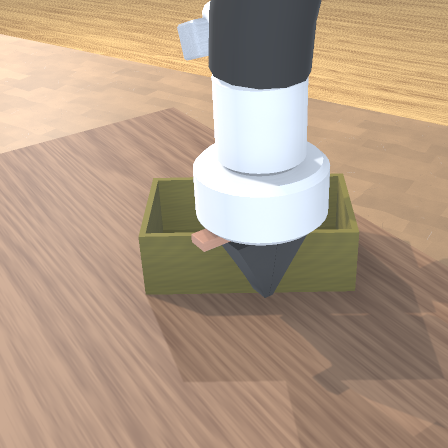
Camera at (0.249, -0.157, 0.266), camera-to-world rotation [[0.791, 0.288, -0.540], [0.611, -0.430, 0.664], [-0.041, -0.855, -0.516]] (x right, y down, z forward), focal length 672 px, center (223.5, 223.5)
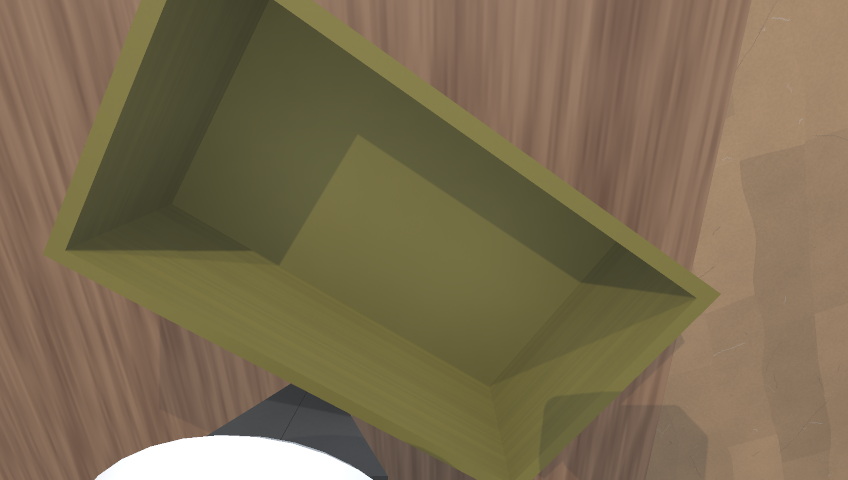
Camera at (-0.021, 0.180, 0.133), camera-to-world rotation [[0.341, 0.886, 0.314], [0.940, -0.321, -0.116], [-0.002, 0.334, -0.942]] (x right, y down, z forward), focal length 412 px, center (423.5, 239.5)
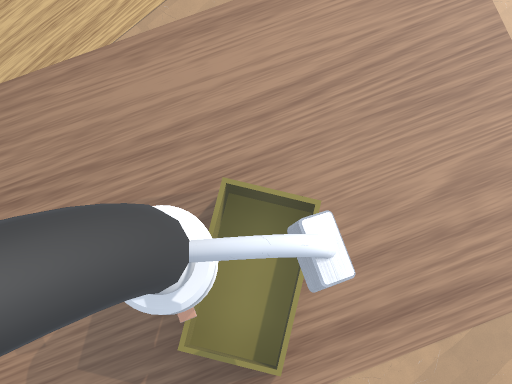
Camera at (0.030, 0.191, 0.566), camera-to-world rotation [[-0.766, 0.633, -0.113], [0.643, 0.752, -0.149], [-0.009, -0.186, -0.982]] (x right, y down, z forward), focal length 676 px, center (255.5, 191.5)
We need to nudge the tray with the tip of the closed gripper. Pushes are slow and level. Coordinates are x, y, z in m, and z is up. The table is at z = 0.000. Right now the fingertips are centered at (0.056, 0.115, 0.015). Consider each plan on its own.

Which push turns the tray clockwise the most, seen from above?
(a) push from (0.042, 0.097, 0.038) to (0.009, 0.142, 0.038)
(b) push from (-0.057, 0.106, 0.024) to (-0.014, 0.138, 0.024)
(a)
